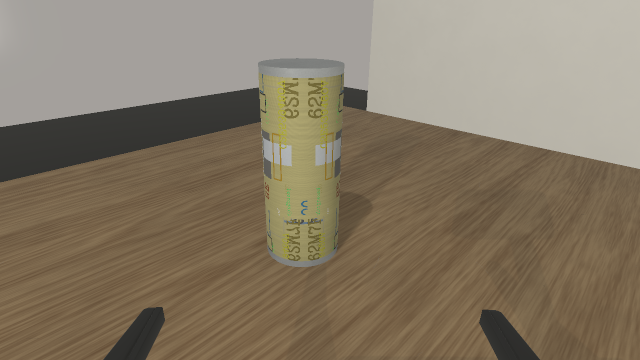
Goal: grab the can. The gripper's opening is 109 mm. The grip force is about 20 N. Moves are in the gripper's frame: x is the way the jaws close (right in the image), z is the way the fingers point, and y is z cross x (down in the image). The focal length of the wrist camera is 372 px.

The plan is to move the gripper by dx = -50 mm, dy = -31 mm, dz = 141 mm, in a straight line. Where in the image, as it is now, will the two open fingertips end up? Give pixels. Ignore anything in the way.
(162, 118) and (328, 120)

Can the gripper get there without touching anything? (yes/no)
no

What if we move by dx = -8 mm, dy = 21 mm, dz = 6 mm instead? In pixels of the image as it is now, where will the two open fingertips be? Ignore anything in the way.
(158, 342) and (443, 344)

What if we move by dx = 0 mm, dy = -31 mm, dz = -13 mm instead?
(128, 262) and (519, 266)

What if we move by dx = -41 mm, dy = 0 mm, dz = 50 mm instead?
(117, 233) and (350, 235)

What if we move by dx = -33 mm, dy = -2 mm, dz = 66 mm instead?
(148, 214) and (364, 216)

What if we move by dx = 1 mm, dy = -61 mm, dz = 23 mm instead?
(164, 123) and (489, 127)

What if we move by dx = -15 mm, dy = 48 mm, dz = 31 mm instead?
(172, 341) and (402, 343)

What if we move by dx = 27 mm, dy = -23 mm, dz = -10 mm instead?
(231, 280) and (597, 283)

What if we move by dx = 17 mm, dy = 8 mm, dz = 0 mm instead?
(214, 330) and (522, 332)
